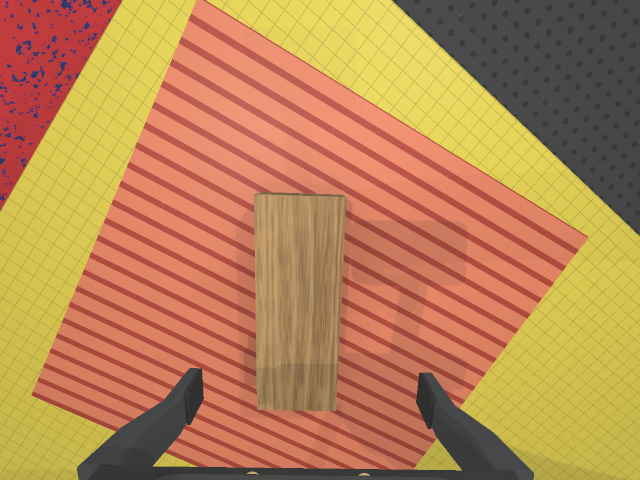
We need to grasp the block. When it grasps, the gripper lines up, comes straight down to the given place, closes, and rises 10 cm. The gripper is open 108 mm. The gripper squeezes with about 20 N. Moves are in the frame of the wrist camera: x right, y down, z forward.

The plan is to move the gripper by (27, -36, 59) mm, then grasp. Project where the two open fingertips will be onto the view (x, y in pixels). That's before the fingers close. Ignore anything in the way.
(274, 291) and (428, 294)

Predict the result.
A finger hits the block on the way in.
